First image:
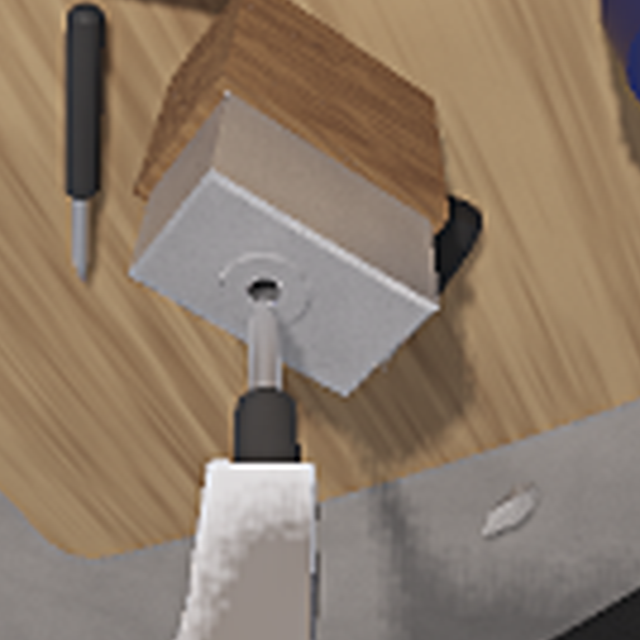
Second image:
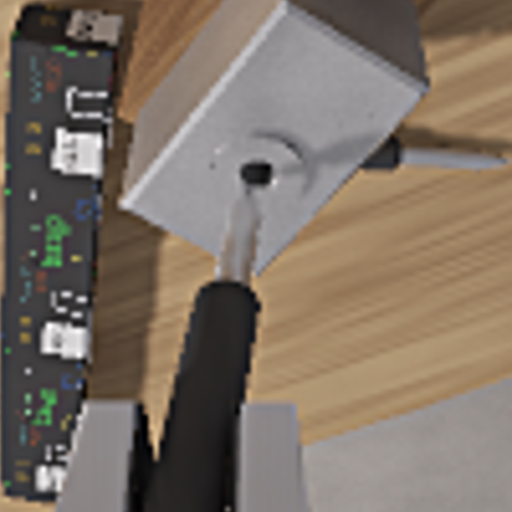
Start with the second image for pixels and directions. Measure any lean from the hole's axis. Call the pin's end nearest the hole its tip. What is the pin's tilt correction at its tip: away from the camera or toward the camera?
The tip needs 4.9° toward the camera.
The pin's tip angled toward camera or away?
away
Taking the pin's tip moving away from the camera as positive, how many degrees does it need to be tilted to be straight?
-4.9°
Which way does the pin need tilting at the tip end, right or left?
Left
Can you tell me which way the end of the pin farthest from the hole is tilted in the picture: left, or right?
Left
